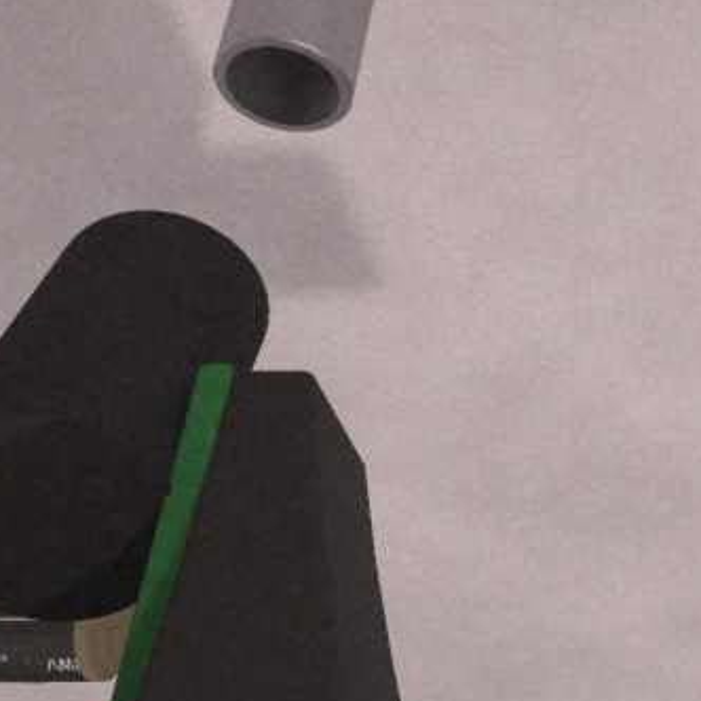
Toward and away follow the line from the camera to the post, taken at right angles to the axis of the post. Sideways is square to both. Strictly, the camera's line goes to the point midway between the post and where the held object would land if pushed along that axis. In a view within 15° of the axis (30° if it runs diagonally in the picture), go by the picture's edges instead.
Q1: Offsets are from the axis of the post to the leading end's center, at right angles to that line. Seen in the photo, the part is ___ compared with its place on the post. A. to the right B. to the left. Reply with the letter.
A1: B
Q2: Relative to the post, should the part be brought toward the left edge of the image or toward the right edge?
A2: It should be brought toward the right edge.
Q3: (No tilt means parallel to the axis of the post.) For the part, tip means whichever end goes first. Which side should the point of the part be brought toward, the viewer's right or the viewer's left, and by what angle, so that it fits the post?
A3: The viewer's left, 6°
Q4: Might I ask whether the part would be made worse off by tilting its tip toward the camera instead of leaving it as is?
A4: No
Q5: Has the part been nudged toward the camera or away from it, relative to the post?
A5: Away from it
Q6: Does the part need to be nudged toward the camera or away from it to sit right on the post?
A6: Toward it
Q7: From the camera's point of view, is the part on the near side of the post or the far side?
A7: The far side.
